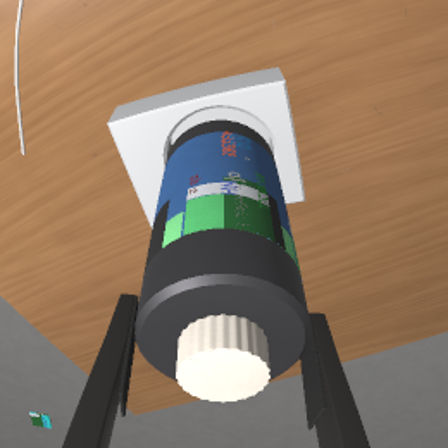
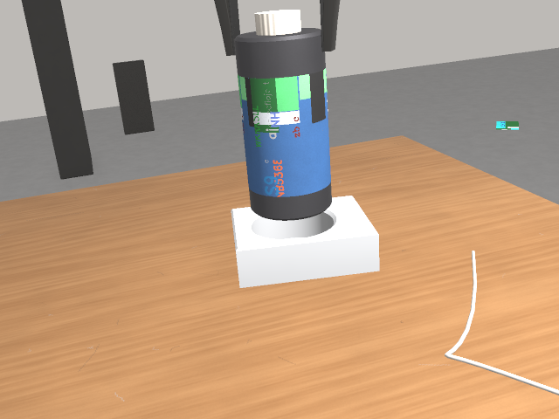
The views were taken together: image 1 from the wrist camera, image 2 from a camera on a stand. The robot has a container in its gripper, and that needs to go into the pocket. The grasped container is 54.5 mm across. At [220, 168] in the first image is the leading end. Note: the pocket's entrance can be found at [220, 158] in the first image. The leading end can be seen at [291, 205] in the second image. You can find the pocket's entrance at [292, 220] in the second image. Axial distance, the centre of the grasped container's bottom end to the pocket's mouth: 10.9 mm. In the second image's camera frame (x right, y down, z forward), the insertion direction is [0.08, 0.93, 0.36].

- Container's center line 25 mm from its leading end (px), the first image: [221, 193]
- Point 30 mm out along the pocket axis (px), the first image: [221, 187]
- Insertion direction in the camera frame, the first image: [0.01, -0.75, 0.66]
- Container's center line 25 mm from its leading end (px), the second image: [288, 170]
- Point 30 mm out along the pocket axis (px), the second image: [289, 179]
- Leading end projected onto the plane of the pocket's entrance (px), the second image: [292, 220]
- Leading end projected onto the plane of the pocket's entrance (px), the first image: [220, 158]
